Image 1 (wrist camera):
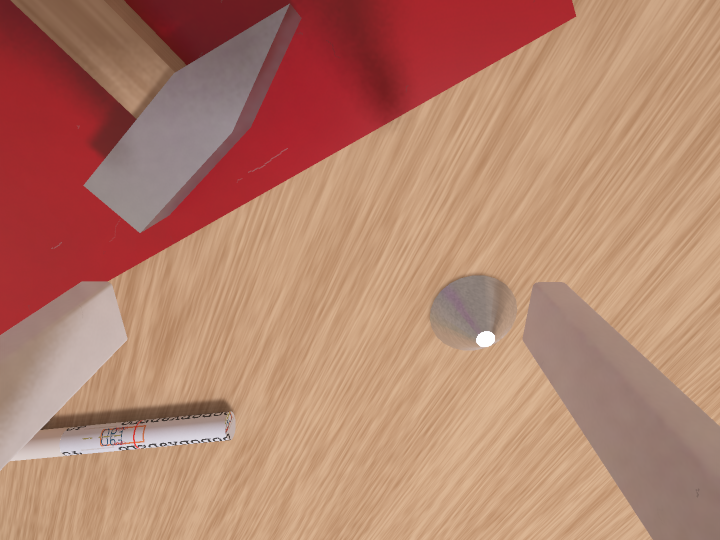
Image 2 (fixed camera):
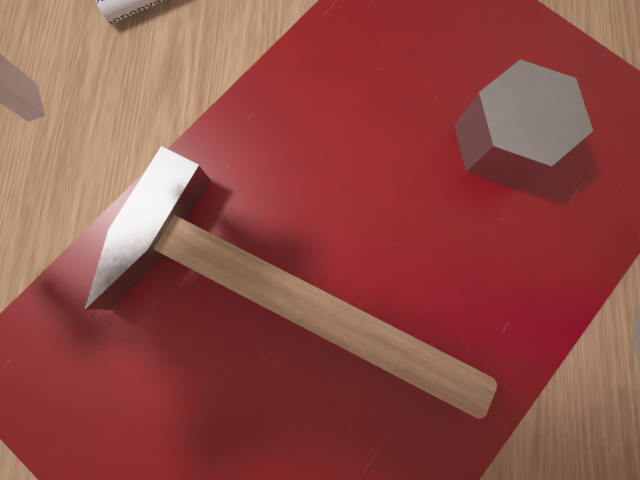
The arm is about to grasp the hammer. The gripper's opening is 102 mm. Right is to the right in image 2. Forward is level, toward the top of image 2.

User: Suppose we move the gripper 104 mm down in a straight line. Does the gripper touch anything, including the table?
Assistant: Yes
